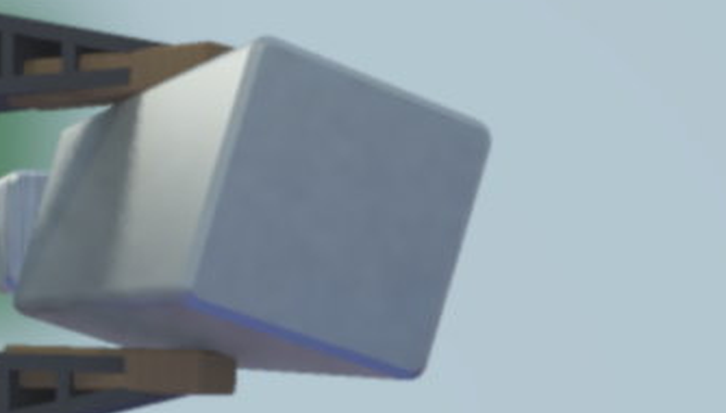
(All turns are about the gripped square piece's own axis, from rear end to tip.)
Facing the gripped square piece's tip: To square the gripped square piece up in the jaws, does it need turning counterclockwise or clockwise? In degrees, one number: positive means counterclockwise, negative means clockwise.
16
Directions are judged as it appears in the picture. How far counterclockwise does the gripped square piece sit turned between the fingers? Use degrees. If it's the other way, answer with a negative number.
-16
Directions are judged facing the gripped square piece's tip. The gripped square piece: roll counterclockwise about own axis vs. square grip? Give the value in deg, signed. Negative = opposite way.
-16
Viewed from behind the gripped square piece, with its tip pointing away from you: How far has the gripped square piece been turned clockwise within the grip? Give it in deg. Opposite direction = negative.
-16
